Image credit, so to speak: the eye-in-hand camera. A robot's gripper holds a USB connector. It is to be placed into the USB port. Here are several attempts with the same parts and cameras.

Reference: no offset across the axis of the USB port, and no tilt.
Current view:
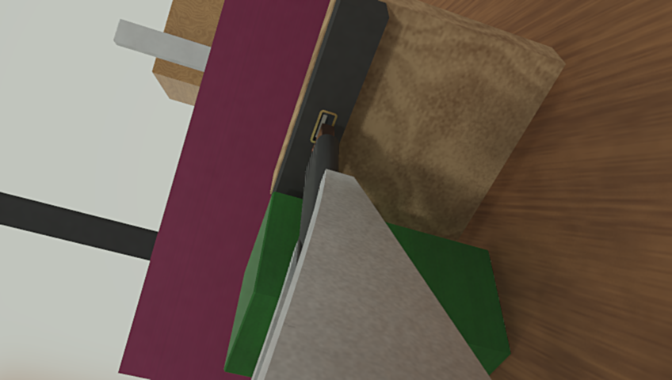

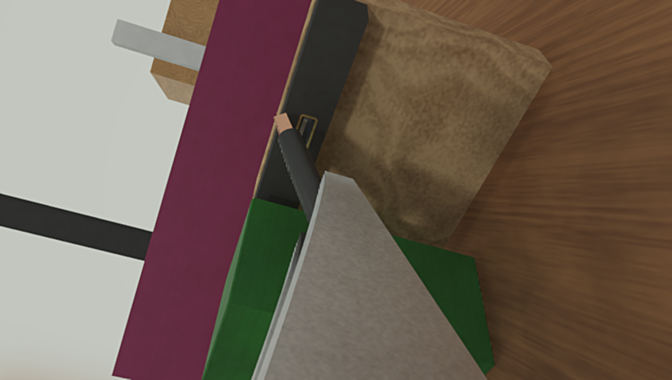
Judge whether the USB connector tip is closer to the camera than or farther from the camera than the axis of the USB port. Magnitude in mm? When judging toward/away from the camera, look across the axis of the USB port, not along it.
3.5 mm closer

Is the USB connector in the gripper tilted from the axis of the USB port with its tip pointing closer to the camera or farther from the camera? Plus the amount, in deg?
5° closer
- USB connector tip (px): (283, 128)
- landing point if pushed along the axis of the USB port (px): (285, 121)
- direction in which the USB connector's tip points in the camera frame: [-0.30, -0.66, 0.69]

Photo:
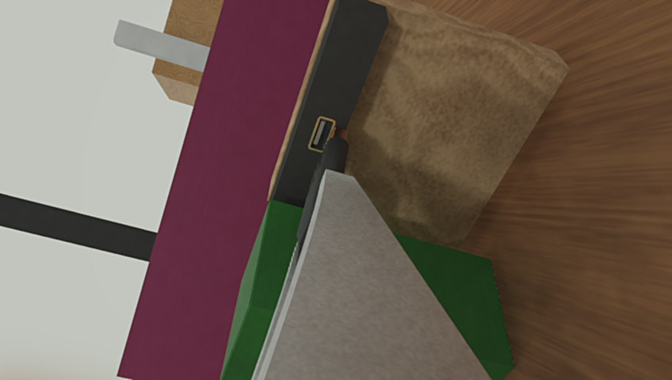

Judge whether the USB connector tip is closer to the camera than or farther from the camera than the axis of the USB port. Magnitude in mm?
1.5 mm farther

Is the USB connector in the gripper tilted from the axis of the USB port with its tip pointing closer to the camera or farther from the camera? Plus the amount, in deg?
1° farther
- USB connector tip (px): (335, 141)
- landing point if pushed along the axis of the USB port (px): (335, 139)
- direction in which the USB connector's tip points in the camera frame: [0.12, -0.55, 0.83]

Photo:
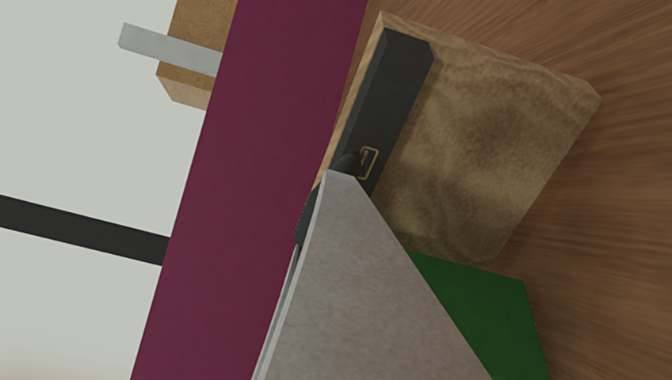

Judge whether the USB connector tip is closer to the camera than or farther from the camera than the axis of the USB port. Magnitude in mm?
1.9 mm closer

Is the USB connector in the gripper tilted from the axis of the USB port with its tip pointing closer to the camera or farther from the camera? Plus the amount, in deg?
15° farther
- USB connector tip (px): (353, 167)
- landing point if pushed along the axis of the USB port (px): (353, 159)
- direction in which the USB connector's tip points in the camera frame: [0.27, -0.34, 0.90]

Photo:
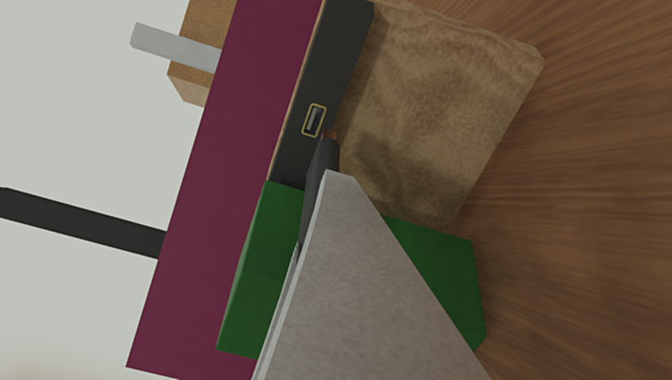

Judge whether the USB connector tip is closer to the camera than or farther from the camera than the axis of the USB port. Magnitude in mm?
1.3 mm closer

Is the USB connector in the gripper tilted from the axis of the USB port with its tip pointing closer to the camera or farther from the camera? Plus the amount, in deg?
2° farther
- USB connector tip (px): (324, 144)
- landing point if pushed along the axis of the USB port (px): (327, 119)
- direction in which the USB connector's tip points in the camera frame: [0.03, -0.54, 0.84]

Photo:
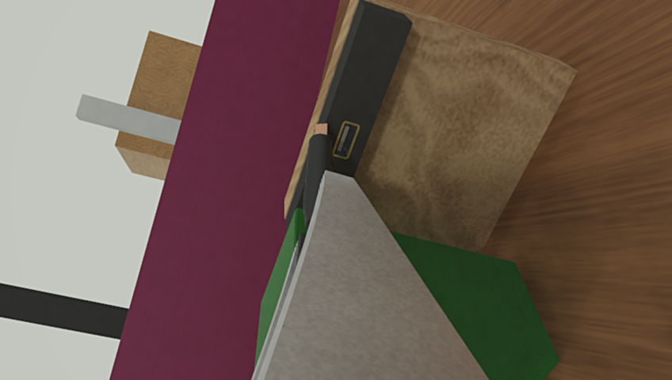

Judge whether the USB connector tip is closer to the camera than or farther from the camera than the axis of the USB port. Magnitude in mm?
2.6 mm closer

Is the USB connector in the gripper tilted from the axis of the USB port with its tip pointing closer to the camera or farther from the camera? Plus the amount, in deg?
6° closer
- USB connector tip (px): (323, 138)
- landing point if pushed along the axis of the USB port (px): (322, 137)
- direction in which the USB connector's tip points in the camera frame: [0.01, -0.58, 0.82]
